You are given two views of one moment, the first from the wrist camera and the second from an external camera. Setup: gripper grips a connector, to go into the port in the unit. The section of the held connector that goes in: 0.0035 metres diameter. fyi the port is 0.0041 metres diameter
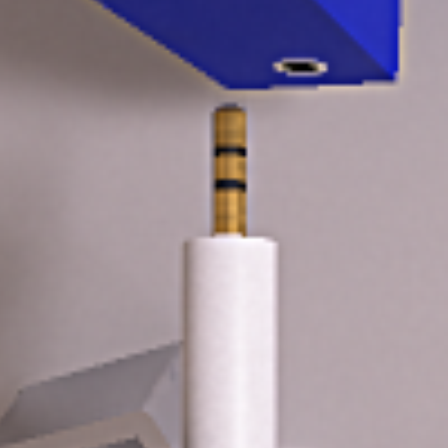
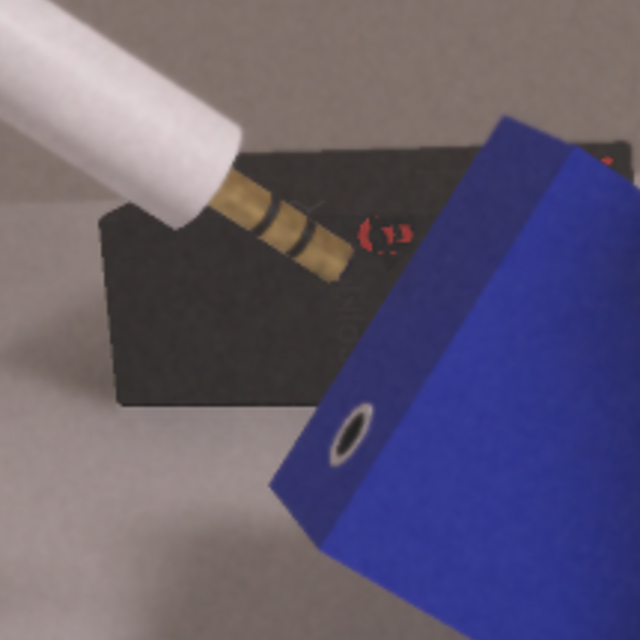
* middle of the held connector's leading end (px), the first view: [229, 108]
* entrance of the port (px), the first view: [300, 67]
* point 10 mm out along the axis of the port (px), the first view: [296, 158]
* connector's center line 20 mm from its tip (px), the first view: [229, 302]
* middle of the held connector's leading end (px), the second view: [344, 266]
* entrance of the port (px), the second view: [350, 434]
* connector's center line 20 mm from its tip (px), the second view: [143, 136]
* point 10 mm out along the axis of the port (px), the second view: [249, 373]
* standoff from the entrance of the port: 7.0 mm
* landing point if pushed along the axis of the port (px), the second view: [413, 310]
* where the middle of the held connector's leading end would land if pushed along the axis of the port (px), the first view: [232, 40]
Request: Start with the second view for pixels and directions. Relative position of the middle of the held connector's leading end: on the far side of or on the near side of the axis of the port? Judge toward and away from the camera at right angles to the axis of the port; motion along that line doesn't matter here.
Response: far side
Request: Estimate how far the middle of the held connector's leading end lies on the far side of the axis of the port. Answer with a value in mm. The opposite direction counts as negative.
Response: 3.0
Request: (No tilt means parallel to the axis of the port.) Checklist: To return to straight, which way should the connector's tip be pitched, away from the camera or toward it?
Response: The tip should be pitched 3° toward the camera.
